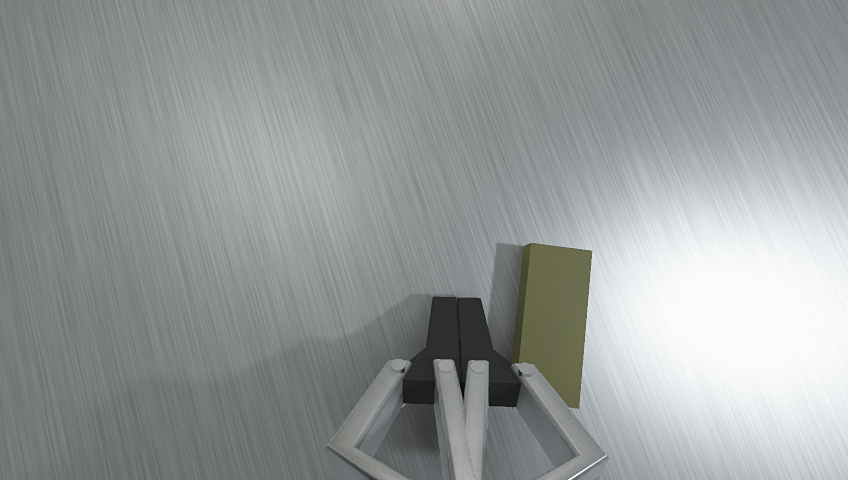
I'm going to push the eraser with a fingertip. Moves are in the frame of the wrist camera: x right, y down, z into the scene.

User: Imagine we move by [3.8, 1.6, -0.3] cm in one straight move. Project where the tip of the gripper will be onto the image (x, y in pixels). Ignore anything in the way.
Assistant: [551, 350]

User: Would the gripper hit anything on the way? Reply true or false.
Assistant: true

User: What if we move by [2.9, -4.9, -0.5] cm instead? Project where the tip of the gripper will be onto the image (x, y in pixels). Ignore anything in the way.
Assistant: [530, 187]
